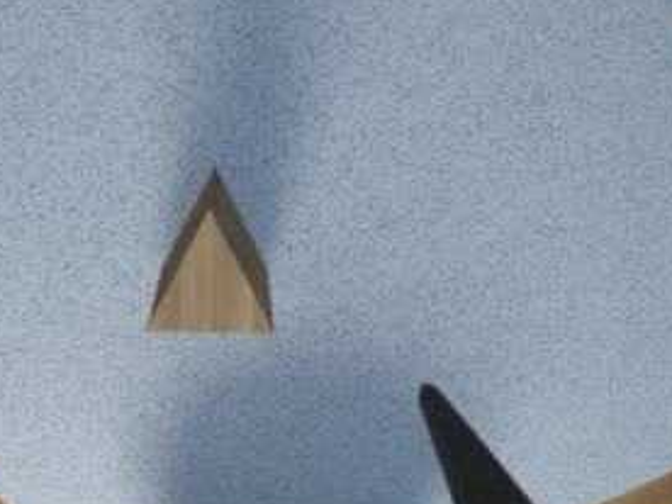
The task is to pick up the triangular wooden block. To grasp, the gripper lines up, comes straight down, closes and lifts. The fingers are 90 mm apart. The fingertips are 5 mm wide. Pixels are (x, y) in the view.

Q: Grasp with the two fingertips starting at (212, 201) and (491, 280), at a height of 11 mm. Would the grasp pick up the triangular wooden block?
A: No.
